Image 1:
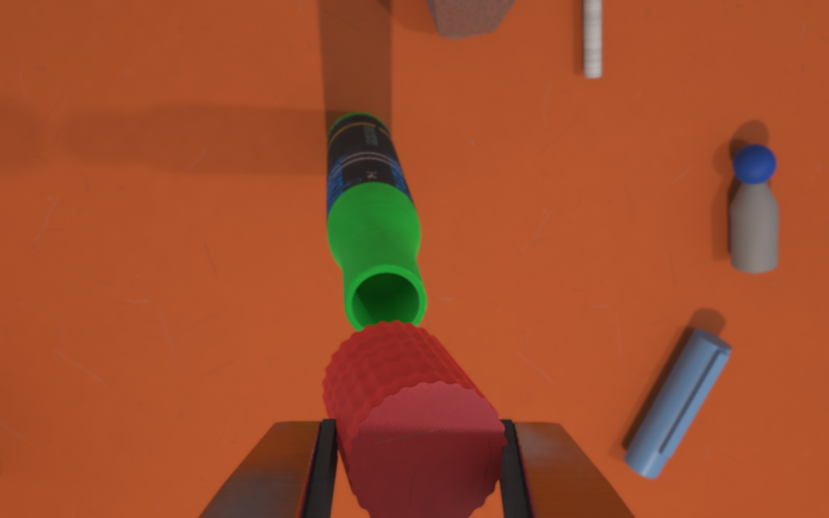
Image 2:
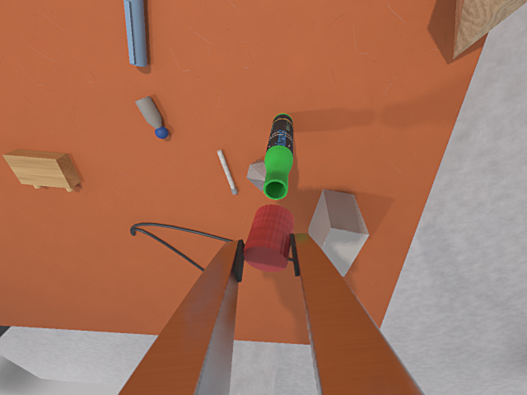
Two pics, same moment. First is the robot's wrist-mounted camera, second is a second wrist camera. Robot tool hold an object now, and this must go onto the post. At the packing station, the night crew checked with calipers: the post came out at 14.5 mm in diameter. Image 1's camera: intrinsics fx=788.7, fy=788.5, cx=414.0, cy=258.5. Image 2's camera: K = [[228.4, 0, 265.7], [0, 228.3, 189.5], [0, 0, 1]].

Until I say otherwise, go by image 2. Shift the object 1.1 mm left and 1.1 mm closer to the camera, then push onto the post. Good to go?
No. That move goes the wrong way. Tilt the object's tail end 6.1 degrees right and 9.2 degrees closer to the camera, pivoting on its leading end. Move the object 1.1 mm left and 1.1 mm farther from the camera. Then push it straight on.
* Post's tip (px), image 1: (385, 304)
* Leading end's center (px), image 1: (388, 384)
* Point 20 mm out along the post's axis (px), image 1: (394, 358)
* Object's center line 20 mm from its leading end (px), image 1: (422, 447)
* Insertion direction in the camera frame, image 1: [-0.10, -0.36, 0.93]
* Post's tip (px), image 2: (275, 190)
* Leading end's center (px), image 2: (274, 218)
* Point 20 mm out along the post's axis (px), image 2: (273, 211)
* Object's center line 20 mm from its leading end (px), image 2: (266, 253)
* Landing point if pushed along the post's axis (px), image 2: (277, 188)
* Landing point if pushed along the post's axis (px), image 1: (378, 308)

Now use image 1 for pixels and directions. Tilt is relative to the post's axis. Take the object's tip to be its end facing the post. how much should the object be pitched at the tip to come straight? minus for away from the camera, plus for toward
+6.7°

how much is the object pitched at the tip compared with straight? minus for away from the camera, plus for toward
-6.7°
